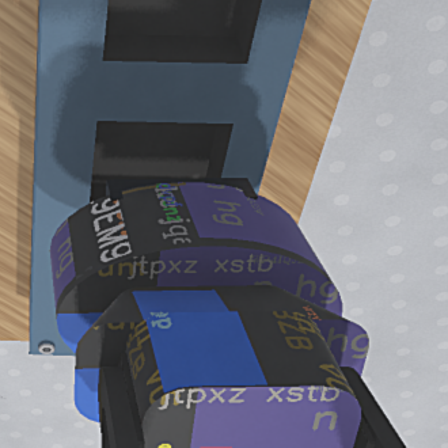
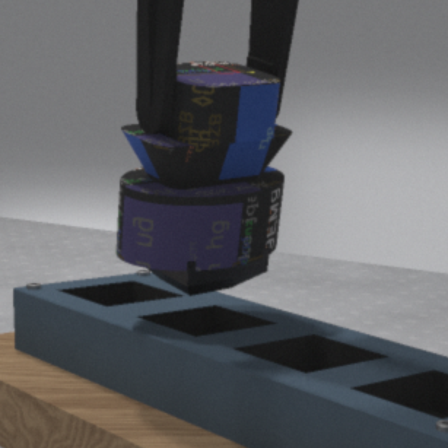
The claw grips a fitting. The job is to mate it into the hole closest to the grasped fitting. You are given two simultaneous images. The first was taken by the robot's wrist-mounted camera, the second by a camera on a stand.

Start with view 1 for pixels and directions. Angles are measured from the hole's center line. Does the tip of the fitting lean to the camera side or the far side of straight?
It leans to the far side, by 9°.

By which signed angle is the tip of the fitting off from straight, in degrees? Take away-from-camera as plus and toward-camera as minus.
+9°

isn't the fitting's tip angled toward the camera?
no

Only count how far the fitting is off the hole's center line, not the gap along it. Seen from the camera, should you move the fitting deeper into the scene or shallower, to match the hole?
Shallower

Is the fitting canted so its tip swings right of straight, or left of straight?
Left
